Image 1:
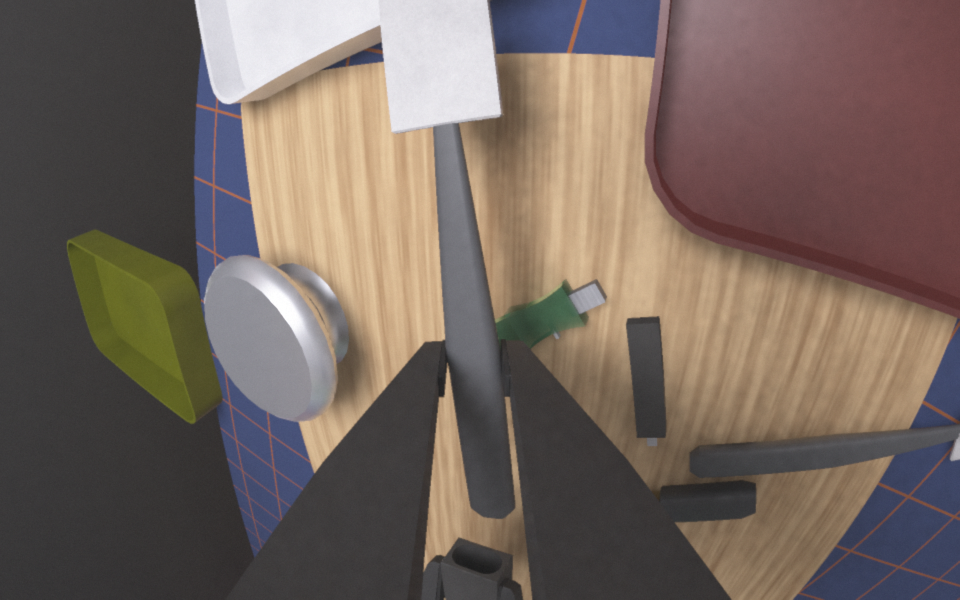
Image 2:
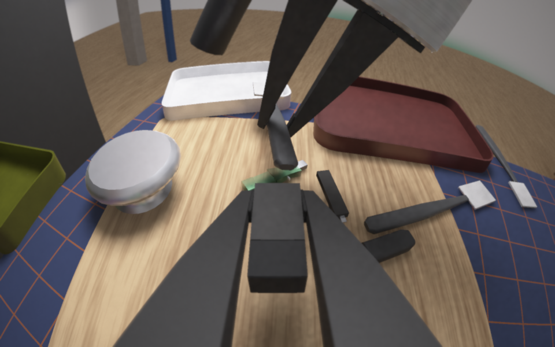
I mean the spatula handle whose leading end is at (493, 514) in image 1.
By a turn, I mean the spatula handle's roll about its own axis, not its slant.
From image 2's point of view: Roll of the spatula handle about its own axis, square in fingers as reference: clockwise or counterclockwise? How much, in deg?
18° counterclockwise
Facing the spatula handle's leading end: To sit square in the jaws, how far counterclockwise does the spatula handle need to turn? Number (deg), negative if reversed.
-18
